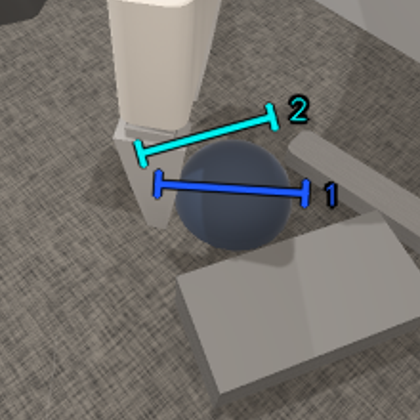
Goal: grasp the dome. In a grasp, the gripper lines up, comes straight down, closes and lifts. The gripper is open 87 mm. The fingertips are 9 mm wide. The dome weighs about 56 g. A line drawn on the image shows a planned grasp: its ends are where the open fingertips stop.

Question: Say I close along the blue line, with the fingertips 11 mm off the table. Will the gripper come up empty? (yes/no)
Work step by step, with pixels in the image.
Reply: Open fingertips: [158, 183] and [305, 193]
Way in: clear.
The fingers overlap it by 25 mm from their tips.
Width at the pads: 67 mm
Once gripped, the pads press on it about 20° from head-on.
Weight: about 56 g
Center of mass: [234, 185], 1 mm horizontally from the middle of where it's gripped
The pads can hold that.
Answer: no
